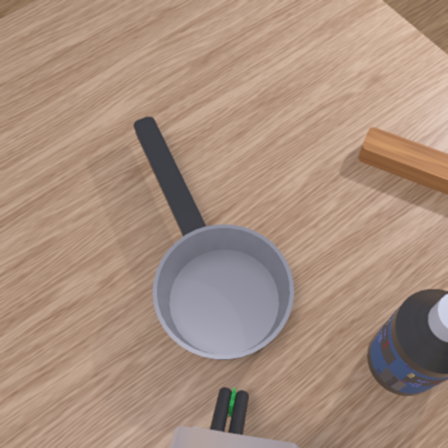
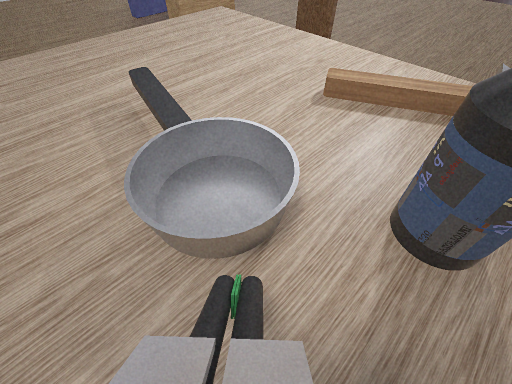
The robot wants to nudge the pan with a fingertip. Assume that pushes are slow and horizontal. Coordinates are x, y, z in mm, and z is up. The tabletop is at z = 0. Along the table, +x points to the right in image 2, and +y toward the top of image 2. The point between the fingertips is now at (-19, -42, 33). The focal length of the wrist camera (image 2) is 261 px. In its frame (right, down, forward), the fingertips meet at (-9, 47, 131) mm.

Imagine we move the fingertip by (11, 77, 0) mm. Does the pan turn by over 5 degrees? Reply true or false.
true
